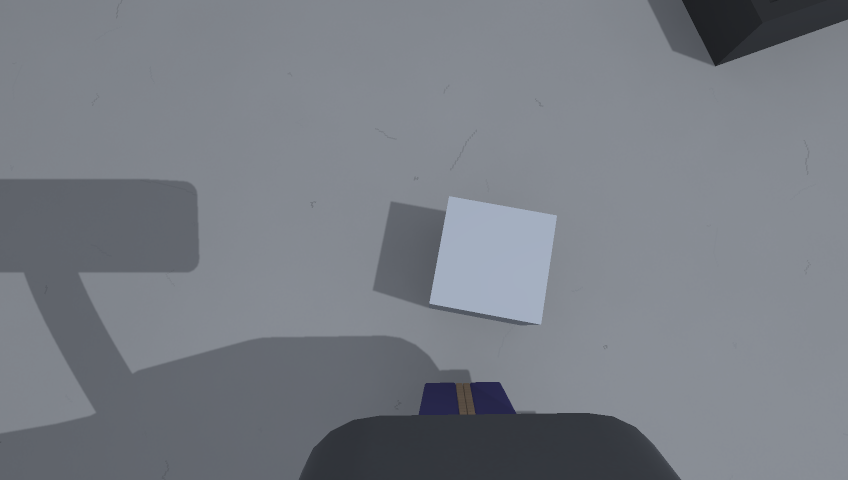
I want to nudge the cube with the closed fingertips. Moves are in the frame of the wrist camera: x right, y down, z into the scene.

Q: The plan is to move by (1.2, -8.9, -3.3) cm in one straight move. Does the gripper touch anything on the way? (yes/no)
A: yes
